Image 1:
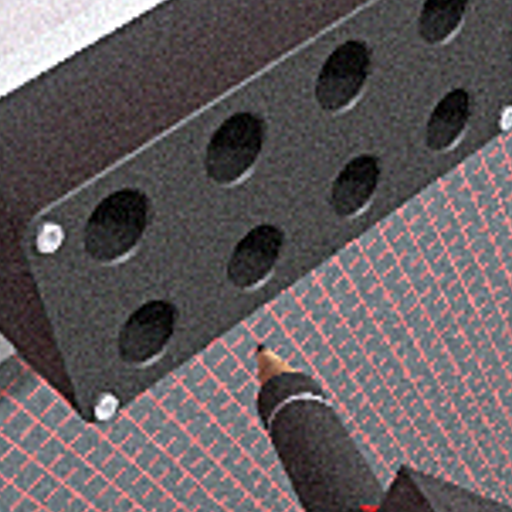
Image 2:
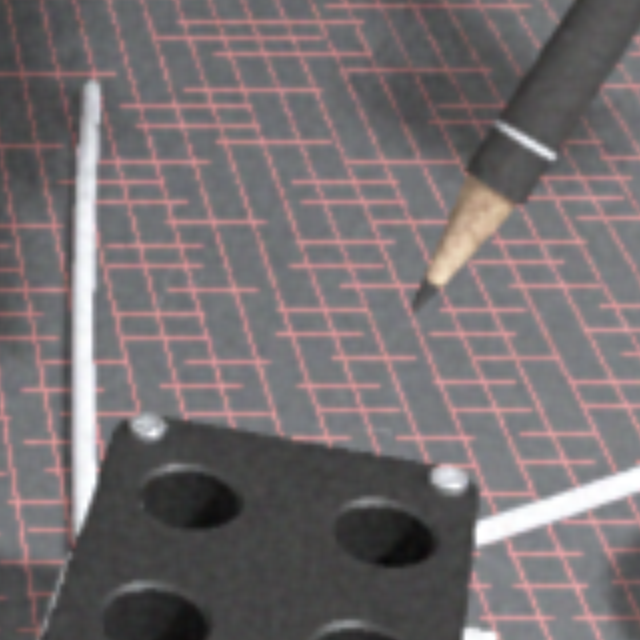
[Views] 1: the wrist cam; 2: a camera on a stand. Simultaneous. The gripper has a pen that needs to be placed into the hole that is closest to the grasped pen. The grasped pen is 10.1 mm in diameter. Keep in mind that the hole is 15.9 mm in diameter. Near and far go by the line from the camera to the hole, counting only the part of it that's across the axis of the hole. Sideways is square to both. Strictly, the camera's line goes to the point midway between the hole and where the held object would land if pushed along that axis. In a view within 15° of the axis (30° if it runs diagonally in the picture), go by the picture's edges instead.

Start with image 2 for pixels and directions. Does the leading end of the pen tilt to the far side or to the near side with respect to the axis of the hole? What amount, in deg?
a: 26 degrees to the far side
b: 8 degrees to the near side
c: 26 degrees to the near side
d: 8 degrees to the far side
c
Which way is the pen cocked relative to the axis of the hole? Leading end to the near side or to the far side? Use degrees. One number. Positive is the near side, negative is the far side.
+26
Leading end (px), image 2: [412, 311]
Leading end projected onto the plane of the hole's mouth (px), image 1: [116, 236]
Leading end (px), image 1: [258, 344]
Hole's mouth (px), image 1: [118, 227]
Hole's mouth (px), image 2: [384, 532]
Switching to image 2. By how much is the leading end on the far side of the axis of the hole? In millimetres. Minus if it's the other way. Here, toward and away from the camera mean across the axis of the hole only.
+1
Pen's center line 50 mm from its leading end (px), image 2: [602, 20]
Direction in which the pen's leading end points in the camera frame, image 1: [0.02, -0.23, 0.97]
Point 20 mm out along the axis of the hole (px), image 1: [182, 275]
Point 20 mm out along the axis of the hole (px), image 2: [402, 431]
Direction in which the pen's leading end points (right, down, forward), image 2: [-0.50, 0.84, 0.23]
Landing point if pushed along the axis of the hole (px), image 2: [374, 526]
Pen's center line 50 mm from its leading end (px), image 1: [345, 505]
